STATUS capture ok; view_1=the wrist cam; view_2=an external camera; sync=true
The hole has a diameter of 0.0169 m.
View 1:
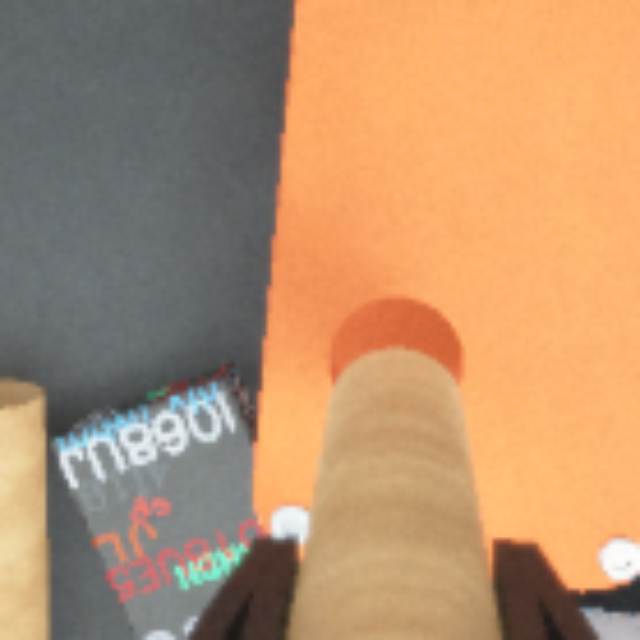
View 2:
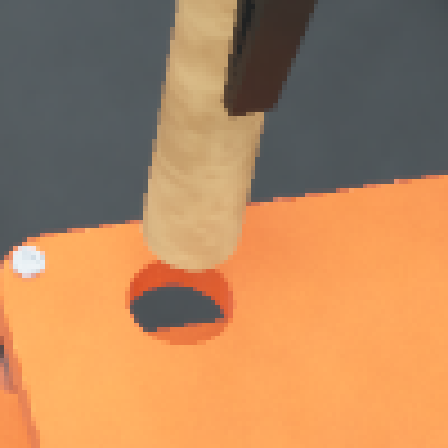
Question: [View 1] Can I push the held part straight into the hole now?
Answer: Yes. It's lined up and straight, so guide it straight in.
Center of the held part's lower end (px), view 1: (395, 414)
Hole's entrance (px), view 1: (396, 362)
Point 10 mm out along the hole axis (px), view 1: (396, 386)
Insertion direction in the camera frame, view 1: [0.01, -0.16, 0.99]
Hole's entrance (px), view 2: (180, 301)
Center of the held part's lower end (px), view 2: (191, 230)
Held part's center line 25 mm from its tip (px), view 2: (208, 131)
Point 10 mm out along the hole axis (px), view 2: (187, 264)
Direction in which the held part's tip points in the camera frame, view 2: [-0.01, 0.54, 0.84]
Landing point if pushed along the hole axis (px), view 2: (178, 301)
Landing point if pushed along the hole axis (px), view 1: (396, 366)
